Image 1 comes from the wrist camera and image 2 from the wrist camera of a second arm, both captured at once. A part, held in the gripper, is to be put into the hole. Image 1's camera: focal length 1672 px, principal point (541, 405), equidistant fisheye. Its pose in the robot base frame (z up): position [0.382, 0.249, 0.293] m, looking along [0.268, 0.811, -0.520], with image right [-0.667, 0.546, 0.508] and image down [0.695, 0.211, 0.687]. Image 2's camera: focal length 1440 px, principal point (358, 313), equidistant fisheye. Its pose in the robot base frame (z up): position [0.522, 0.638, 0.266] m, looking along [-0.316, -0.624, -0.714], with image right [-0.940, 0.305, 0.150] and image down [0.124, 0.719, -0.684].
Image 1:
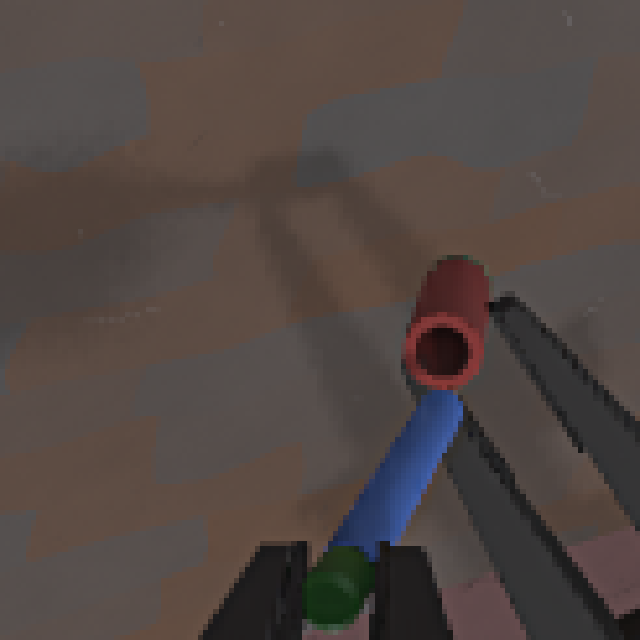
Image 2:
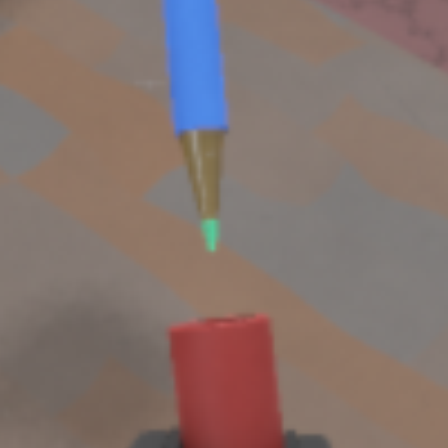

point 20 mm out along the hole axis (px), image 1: (434, 386)
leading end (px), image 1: (454, 388)
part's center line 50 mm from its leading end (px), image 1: (412, 459)
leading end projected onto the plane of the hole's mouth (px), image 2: (220, 322)
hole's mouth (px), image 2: (218, 320)
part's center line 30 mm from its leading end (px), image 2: (194, 53)
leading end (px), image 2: (212, 251)
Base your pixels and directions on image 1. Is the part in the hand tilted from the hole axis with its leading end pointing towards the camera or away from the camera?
away
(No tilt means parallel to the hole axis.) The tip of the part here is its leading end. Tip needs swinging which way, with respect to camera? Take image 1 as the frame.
Toward the camera.
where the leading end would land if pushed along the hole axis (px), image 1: (457, 370)
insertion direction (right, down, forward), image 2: [0.11, 0.99, 0.07]
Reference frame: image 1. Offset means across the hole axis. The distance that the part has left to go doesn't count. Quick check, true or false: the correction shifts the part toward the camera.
True
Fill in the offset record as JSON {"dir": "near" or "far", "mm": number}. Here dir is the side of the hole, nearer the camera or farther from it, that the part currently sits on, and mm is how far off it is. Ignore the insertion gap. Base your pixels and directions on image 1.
{"dir": "far", "mm": 3.0}
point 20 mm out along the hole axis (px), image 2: (204, 188)
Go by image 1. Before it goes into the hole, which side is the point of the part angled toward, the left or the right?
It's angled toward the right.
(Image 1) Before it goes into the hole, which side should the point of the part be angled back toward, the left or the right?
It should be angled back toward the left.
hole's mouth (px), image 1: (442, 352)
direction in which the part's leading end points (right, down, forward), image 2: [0.11, 0.99, -0.06]
